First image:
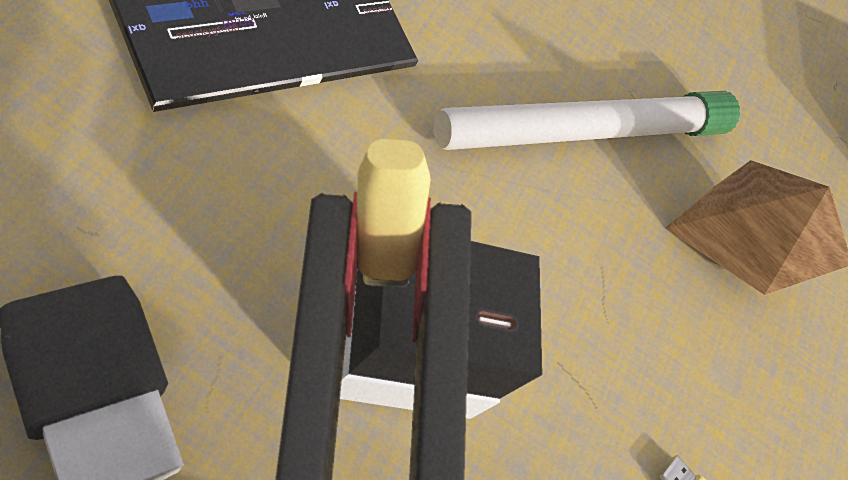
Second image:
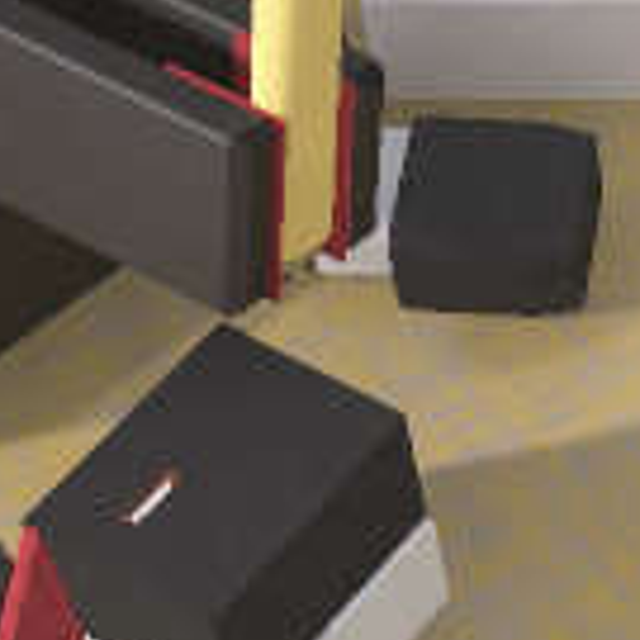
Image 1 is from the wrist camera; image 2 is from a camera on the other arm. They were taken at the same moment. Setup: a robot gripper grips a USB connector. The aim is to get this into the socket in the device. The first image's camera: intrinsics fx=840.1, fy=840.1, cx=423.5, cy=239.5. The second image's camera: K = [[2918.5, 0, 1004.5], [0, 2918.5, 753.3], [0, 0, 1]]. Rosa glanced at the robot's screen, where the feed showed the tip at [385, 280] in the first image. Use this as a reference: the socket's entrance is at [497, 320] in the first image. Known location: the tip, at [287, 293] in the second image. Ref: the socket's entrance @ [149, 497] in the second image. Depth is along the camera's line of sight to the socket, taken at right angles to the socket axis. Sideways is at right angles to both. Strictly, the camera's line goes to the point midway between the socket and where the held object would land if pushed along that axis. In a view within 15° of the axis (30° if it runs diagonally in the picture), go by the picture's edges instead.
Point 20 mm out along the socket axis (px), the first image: [547, 283]
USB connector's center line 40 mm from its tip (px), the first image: [395, 161]
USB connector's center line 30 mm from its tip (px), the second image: [296, 51]
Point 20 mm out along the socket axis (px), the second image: [109, 377]
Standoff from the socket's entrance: 8.1 mm
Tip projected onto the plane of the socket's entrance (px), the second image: [299, 341]
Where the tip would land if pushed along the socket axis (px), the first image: [371, 296]

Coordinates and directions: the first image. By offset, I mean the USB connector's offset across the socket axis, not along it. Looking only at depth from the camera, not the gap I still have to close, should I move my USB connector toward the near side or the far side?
Toward the far side.

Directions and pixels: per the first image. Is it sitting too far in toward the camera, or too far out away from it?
Too far in toward the camera

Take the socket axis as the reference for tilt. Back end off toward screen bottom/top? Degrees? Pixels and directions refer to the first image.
Toward screen top, 13°

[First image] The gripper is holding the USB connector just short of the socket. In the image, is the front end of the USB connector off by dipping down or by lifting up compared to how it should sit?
down

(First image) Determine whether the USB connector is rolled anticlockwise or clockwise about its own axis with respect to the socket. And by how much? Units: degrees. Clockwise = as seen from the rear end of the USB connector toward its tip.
0°

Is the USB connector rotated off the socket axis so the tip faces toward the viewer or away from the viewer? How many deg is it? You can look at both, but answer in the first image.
Away, 12°

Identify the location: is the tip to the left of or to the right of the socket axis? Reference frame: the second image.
Right

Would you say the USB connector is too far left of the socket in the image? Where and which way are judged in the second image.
No
